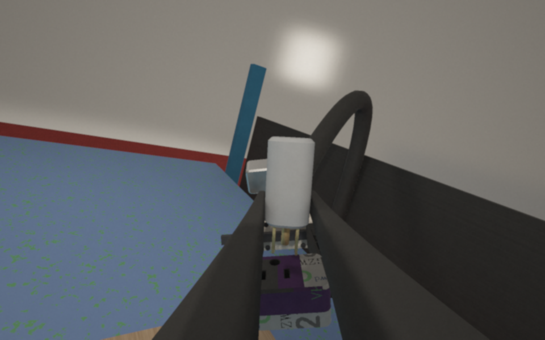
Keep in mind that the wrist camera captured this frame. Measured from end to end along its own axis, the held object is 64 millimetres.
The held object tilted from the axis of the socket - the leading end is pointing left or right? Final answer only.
left

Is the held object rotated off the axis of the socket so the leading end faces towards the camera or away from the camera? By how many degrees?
7° towards

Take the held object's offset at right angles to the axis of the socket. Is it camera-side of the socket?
No.

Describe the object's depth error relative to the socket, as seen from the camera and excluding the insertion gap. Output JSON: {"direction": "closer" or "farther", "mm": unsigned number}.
{"direction": "farther", "mm": 8.3}

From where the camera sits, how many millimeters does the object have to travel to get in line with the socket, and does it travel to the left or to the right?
6.3 mm, to the left

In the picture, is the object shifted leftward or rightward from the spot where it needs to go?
It's shifted rightward.

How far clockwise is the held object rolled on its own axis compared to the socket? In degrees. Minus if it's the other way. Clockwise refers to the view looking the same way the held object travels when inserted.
4

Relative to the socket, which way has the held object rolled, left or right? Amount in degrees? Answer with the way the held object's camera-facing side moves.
4° left
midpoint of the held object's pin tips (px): [284, 248]
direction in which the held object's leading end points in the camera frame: [-0.05, 0.99, 0.14]
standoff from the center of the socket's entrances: 0.0069 m
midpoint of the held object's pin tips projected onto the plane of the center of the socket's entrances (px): [285, 258]
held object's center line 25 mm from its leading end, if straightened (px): [281, 208]
